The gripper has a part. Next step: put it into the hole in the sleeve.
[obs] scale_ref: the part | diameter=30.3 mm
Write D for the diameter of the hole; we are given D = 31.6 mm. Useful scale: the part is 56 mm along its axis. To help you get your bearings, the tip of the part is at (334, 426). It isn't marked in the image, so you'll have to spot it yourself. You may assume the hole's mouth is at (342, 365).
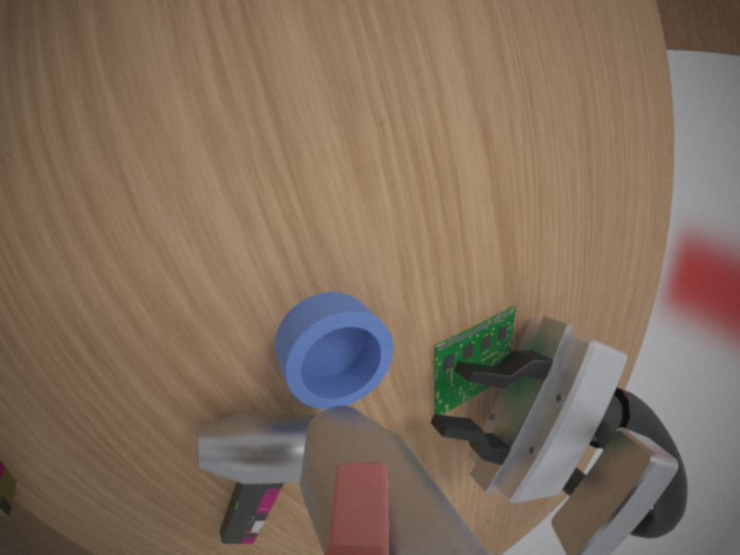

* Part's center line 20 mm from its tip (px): (360, 479)
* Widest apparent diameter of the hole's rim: 85 px
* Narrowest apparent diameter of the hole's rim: 65 px
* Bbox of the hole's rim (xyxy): [301, 327, 380, 398]
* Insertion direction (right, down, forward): [-0.44, -0.33, 0.84]
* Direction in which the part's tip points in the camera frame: [-0.39, -0.34, 0.85]
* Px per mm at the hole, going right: 2.7
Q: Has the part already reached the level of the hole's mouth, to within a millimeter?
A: No
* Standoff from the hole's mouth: 27 mm
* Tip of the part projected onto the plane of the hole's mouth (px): (307, 375)
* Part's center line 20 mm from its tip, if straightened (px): (364, 477)
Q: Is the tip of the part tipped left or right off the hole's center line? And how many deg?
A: 3° right
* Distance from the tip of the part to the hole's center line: 13 mm
